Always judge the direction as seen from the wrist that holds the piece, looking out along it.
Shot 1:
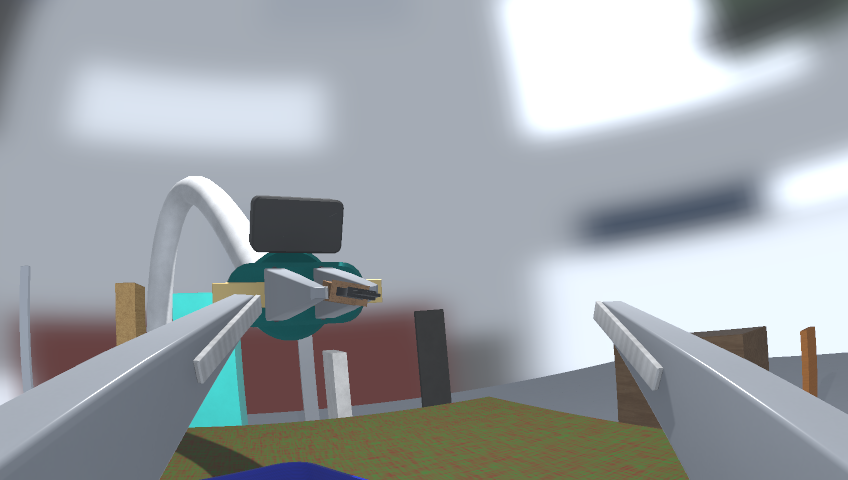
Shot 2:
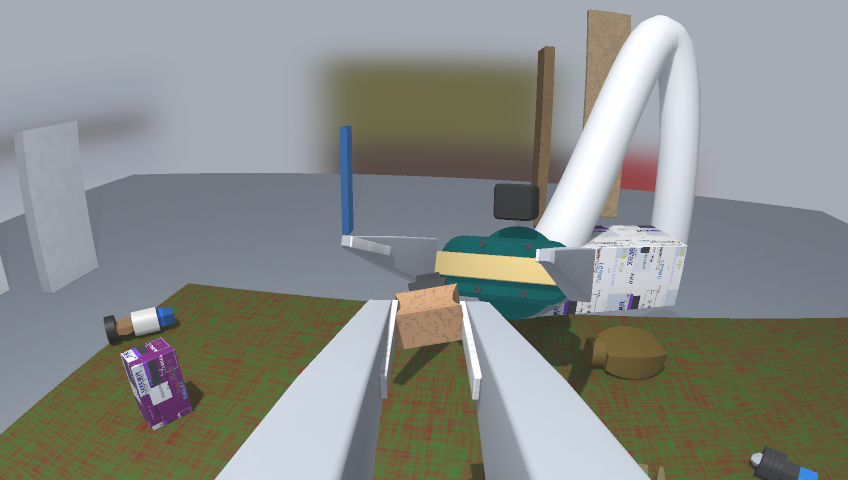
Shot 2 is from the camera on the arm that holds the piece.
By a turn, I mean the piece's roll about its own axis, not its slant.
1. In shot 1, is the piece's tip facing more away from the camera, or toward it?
toward

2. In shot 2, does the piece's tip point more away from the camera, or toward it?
away

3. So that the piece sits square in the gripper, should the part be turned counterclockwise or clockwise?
clockwise
